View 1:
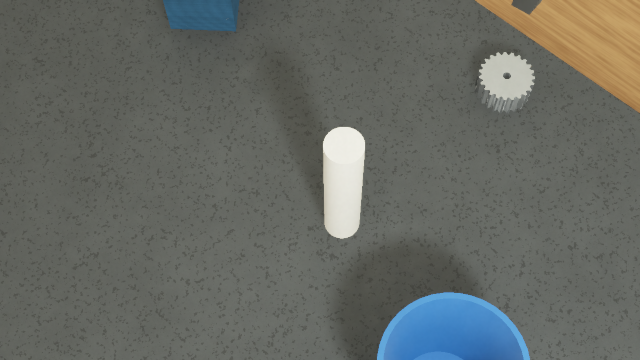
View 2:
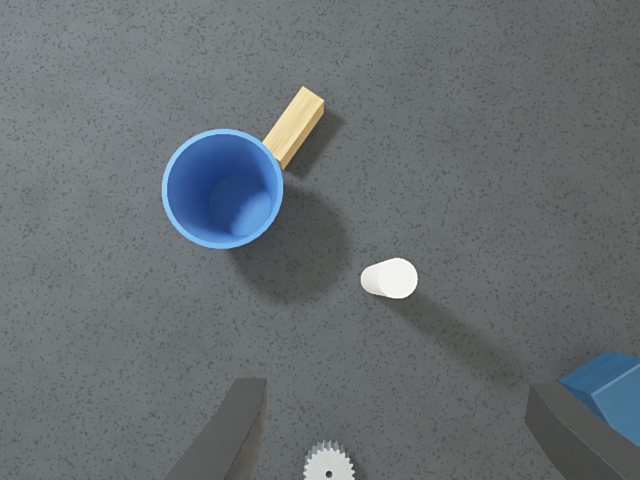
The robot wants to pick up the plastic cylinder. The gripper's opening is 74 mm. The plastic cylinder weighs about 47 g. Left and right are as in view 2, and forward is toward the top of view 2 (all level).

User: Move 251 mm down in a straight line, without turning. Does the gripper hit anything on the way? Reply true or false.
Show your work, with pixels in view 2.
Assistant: Path of the gripper's tip: [397, 400] to [346, 323]
Height above the table: 263 mm to 11 mm
Nothing is in the way.
Answer: false
